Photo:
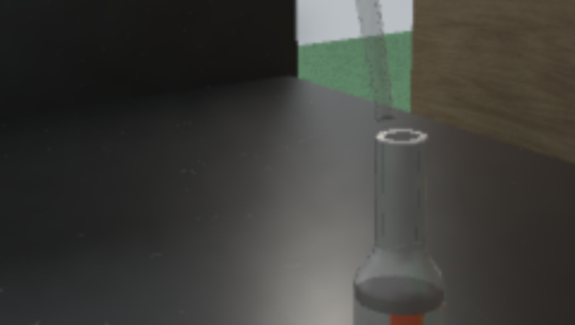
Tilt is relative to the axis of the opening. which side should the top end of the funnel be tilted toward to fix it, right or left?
right
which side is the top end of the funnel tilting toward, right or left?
left
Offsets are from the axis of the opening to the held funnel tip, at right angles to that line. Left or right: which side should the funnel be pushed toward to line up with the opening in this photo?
right
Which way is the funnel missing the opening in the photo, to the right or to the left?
It's missing it to the left.
